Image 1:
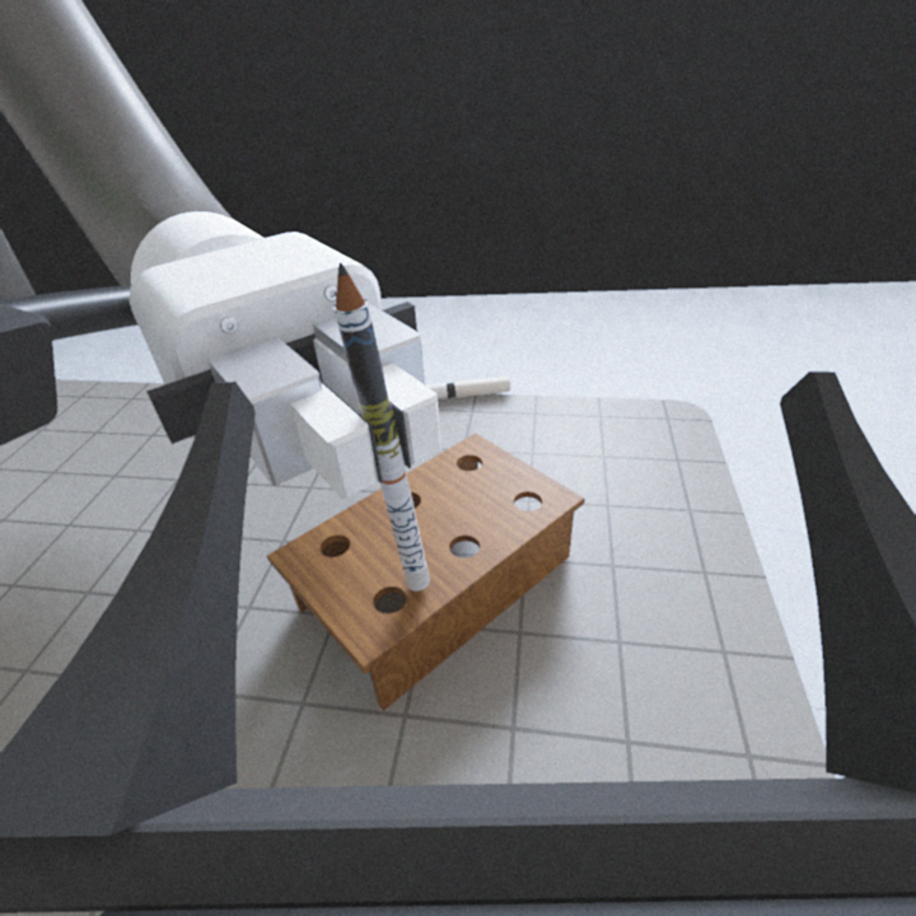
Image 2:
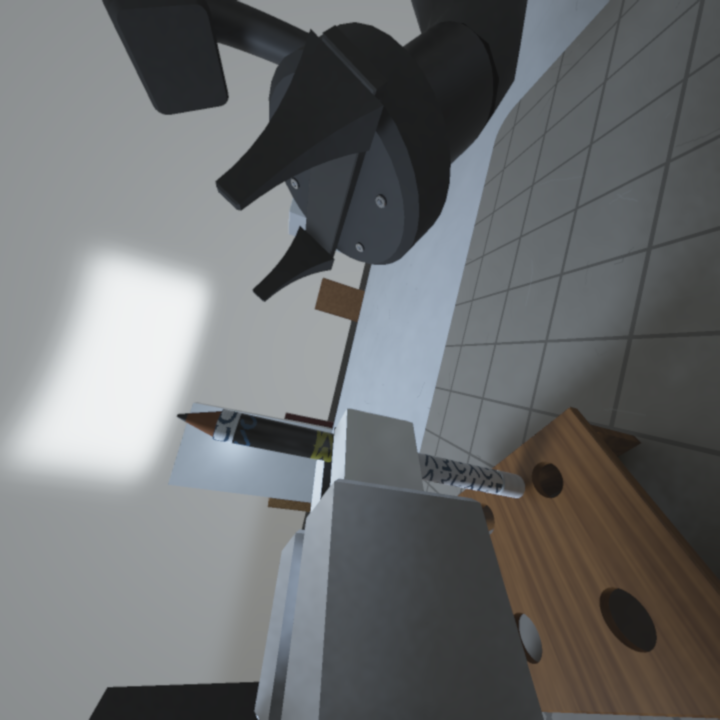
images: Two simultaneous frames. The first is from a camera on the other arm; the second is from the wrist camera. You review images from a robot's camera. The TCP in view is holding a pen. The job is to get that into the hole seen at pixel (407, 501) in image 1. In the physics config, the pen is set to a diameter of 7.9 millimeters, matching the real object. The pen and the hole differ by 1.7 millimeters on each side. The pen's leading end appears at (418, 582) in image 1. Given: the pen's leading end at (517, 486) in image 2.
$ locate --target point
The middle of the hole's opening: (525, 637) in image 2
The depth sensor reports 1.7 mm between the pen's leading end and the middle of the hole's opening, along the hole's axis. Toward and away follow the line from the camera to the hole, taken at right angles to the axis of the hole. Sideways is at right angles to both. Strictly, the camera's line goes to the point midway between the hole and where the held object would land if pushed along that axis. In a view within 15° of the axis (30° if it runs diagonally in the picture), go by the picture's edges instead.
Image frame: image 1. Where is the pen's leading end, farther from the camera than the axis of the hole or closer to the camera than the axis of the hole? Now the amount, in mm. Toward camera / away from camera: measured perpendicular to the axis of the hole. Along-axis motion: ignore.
closer, 43.2 mm

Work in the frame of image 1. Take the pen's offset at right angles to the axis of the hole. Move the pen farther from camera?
Yes

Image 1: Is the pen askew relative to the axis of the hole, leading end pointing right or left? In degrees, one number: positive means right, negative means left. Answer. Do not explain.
3

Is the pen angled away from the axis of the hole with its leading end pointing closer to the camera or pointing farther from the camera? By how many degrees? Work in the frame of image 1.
farther, 1 degree
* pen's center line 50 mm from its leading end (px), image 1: (392, 475)
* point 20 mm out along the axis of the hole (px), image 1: (401, 462)
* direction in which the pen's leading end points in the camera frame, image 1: [0.10, 0.75, 0.65]
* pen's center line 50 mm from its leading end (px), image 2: (396, 461)
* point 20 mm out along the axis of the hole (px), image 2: (471, 636)
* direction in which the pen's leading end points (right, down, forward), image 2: [0.91, 0.29, 0.29]
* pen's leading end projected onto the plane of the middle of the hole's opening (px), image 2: (520, 486)
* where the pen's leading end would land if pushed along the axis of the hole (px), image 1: (419, 585)
